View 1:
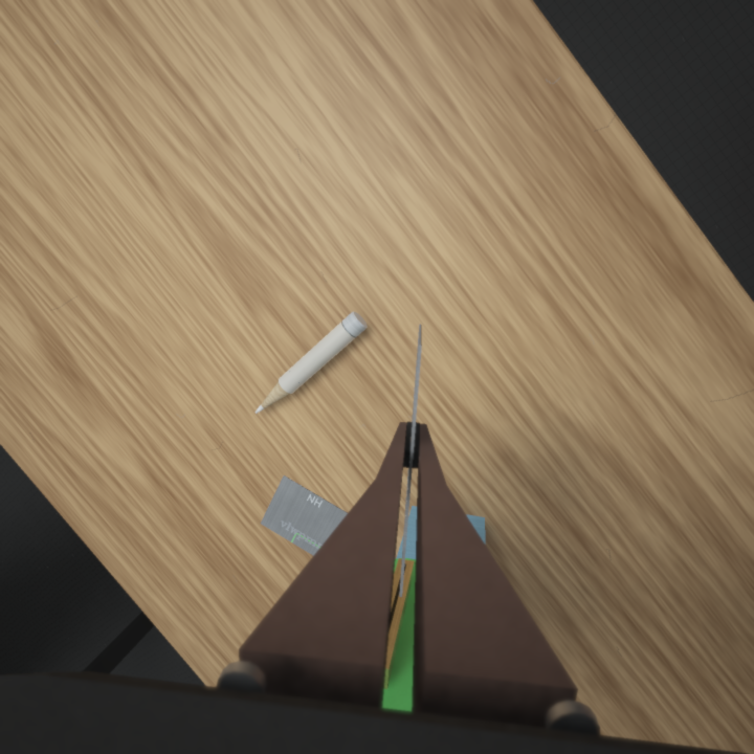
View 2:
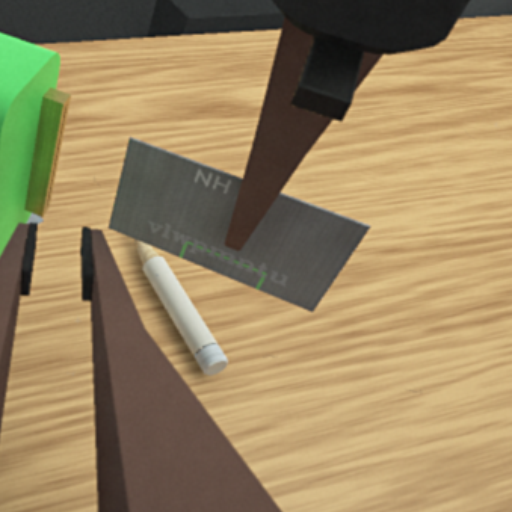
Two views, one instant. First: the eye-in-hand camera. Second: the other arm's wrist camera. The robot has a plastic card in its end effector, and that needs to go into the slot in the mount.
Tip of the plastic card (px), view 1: (403, 548)
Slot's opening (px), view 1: (394, 604)
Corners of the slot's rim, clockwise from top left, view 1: (403, 564), (406, 565), (382, 657), (378, 656)
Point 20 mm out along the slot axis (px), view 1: (397, 562)
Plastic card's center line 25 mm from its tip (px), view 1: (408, 491)
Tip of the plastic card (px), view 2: (118, 185)
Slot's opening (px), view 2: (56, 159)
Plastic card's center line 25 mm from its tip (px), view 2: (178, 209)
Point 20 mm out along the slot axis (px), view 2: (101, 177)
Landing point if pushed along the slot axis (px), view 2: (54, 160)
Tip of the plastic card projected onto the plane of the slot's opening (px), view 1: (399, 607)
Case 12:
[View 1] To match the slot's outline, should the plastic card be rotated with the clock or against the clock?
with
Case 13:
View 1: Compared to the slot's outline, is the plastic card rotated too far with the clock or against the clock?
against
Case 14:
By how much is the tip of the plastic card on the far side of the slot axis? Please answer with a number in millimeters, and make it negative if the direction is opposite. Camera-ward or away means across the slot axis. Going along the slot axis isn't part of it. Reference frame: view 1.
-1
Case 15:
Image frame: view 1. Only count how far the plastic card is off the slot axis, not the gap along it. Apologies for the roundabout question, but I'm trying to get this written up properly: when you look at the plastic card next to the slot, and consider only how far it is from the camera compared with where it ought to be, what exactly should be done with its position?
Move it farther from the camera
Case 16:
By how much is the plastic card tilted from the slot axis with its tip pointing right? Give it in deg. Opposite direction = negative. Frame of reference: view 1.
0
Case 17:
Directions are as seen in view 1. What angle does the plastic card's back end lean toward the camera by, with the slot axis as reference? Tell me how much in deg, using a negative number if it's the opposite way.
0
